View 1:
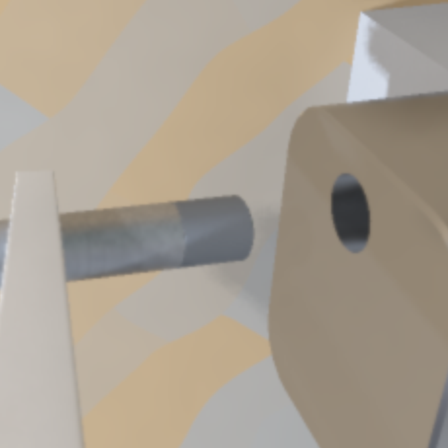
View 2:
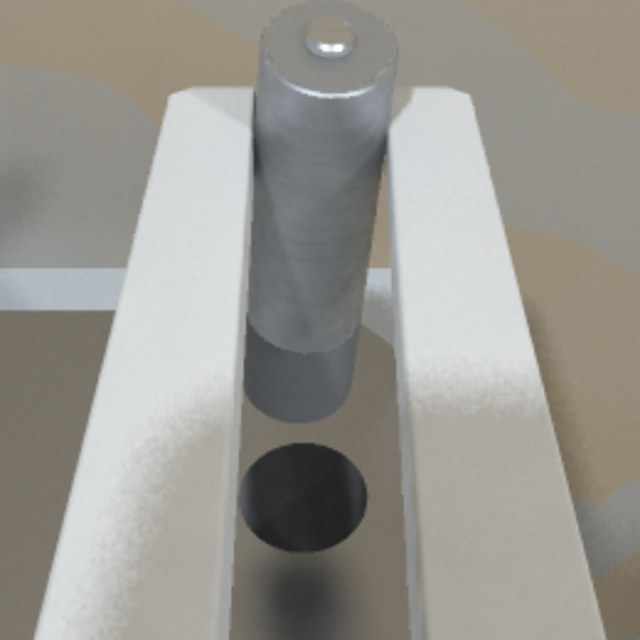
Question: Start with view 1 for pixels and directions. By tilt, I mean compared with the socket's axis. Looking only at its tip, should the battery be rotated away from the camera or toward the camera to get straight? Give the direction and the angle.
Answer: Toward the camera, 5°
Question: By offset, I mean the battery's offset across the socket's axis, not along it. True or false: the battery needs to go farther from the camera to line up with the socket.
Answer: False
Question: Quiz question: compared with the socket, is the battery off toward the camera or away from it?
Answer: Away from it
